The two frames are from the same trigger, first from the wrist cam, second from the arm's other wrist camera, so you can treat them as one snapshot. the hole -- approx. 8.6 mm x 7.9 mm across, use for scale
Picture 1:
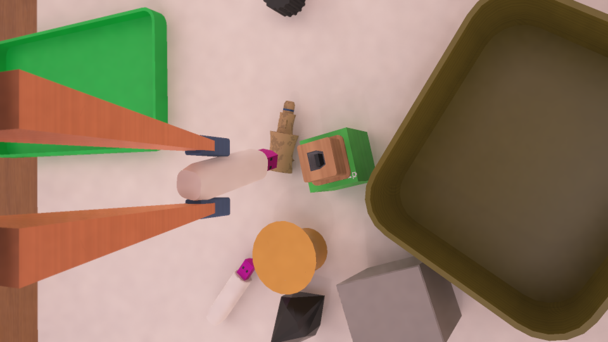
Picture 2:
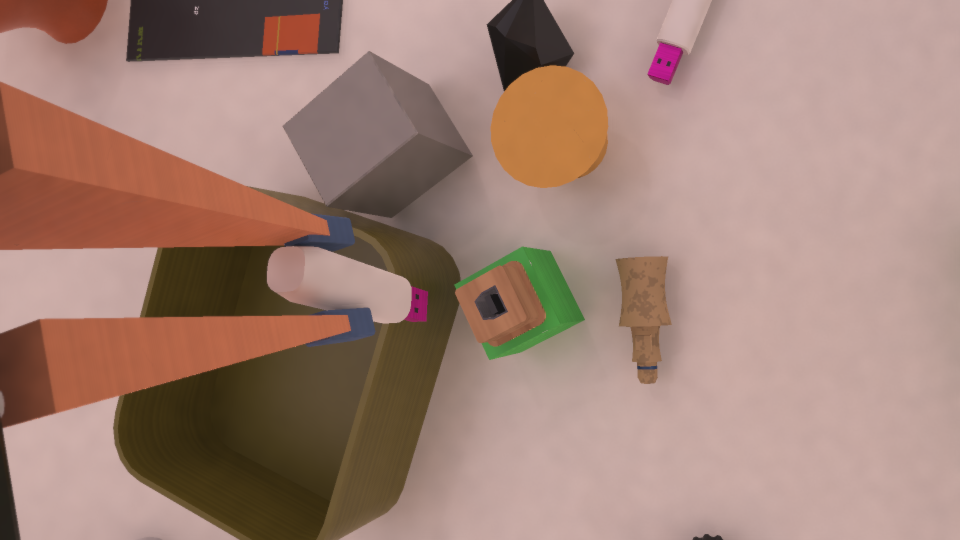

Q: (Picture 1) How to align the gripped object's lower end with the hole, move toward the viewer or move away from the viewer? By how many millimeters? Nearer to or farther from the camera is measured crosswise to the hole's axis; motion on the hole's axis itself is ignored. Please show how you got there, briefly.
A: Picture 1: tip at (270, 159), hole at (316, 160)
Picture 2: tip at (415, 307), hole at (490, 304)
Let g be the gap along the axis, d the offset away from picture 1's camera, and s the offset downward in picture 1
s ≈ 0.7 mm
In picture 1 it looks 19.5 mm out along the axis: 0.43 g + 0.9 d = 19.5
In picture 2 it looks 19.9 mm out along the axis: 0.37 g - 0.92 d + 0.12 s = 19.9
Solving: g = 49.1 mm, d = -1.8 mm
=> Away, 1.8 mm
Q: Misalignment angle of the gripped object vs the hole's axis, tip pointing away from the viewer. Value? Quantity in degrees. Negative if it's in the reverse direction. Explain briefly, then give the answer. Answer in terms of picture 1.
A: Tip at (270, 159)
50 mm back along its center line: (194, 183)
If it were straight, that would be at (190, 155)
The difference has a component of 3.0 px toward the viewer
At about 2.4 px/mm, that's 3.0 / 2.4 = 1.2 mm
Its tail end leans asin(1.2 / 50) = 1° that way, so its tip points away from the viewer
=> 1
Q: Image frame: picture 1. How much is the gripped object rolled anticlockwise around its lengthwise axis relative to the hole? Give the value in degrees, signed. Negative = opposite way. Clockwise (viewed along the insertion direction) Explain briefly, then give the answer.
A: Across its tip, its midline runs from (269, 168) to (270, 150)
Matched to the hole, that would run from (272, 168) to (267, 150)
So it's rolled about 25° clockwise
=> -25
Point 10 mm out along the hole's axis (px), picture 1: (307, 159)
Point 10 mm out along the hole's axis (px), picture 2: (478, 305)
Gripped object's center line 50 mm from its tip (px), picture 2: (294, 271)
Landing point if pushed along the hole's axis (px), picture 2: (484, 303)
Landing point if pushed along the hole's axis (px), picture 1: (319, 161)
